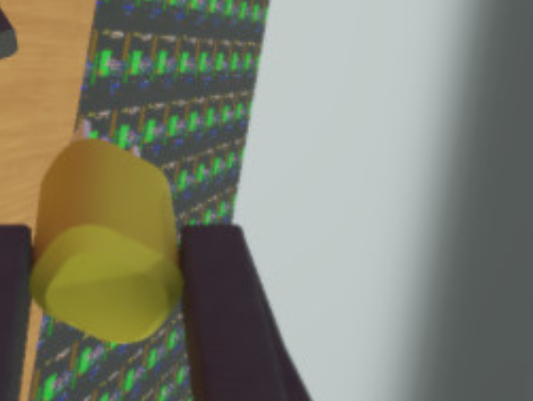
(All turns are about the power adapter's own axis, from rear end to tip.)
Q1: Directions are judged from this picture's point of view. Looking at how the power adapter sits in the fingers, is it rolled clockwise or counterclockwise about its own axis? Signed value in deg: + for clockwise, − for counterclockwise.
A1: +31

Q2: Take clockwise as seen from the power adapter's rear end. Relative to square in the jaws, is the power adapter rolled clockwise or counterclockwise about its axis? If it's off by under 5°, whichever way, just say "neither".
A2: clockwise

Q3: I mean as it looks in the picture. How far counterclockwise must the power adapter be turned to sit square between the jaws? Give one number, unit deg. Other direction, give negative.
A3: +31
